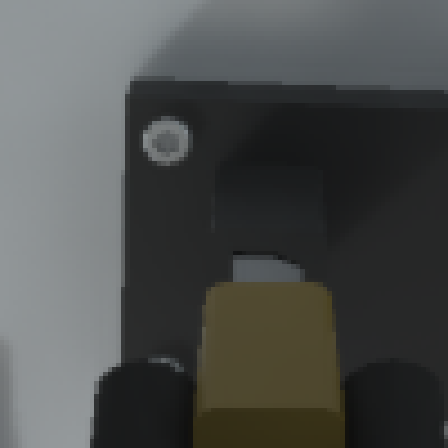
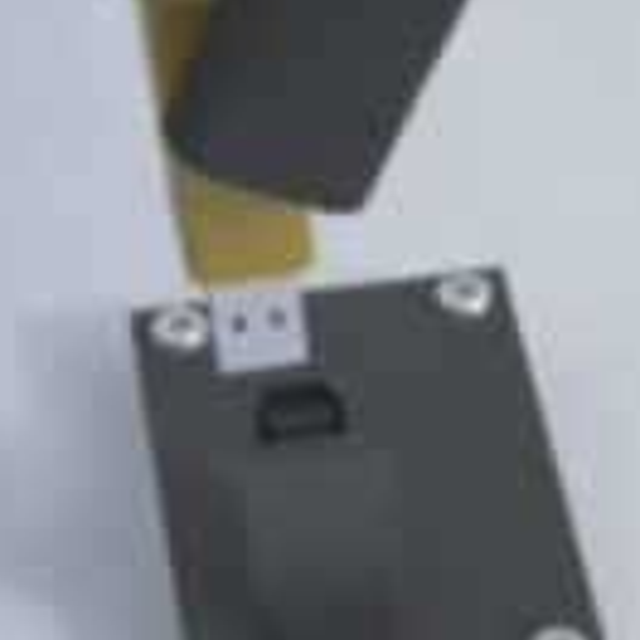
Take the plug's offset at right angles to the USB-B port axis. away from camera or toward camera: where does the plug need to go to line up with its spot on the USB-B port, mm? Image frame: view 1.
away from camera, 2.9 mm
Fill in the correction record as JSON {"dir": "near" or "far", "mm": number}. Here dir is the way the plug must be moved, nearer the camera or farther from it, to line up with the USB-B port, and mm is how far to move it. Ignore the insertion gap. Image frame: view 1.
{"dir": "far", "mm": 2.9}
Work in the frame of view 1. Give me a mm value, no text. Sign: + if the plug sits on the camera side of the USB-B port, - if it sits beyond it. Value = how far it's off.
2.9
